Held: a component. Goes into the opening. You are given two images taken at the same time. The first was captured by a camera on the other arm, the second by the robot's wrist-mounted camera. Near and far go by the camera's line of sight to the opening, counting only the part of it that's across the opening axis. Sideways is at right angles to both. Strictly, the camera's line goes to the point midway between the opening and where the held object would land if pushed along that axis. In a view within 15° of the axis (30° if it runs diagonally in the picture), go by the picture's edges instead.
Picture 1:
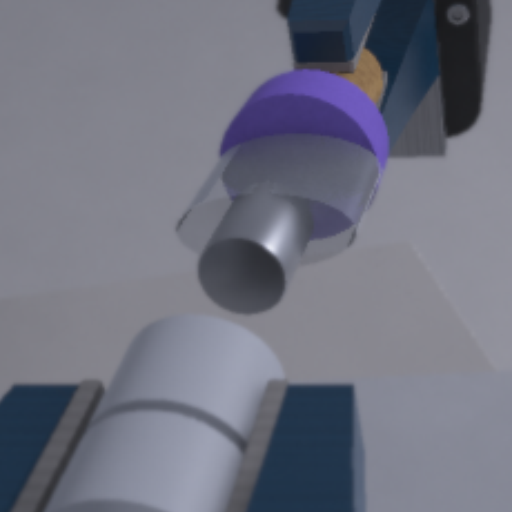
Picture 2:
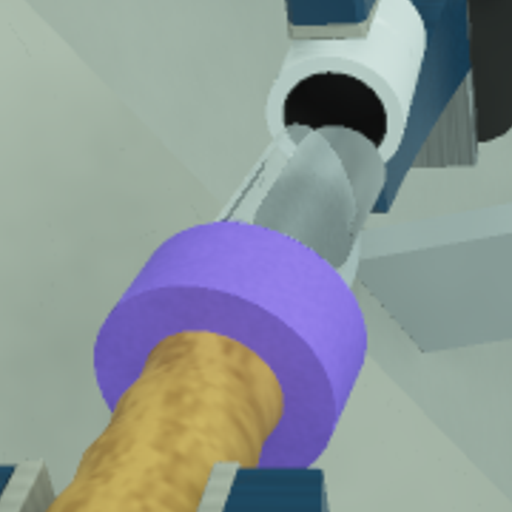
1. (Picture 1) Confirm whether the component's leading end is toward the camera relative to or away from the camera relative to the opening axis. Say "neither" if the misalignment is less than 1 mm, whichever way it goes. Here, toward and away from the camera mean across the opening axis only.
Toward
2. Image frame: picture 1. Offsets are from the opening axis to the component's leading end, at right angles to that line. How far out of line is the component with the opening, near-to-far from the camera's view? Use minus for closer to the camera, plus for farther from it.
-3.1 mm
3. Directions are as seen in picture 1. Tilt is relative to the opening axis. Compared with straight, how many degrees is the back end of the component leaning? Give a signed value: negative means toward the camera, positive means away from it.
+6°
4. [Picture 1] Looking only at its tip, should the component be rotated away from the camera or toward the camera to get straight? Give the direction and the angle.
Away from the camera, 6°
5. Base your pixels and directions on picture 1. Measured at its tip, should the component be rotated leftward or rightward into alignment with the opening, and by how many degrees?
Rightward, 3°
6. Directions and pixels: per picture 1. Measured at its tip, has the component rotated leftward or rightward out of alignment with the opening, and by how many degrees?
Leftward, 3°
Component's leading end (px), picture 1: (241, 277)
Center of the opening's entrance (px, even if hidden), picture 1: (205, 376)
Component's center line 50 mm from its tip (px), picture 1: (330, 109)
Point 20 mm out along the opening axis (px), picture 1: (253, 258)
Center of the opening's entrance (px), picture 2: (334, 119)
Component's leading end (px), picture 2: (341, 165)
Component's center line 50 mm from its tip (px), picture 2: (154, 492)
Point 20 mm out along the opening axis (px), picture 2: (302, 211)
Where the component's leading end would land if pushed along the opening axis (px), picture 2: (359, 110)
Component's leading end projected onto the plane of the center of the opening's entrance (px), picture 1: (210, 354)
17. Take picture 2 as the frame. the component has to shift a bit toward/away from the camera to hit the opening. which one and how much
away, 2.1 mm
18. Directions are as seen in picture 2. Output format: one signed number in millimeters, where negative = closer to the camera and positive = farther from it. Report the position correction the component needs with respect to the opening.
2.1
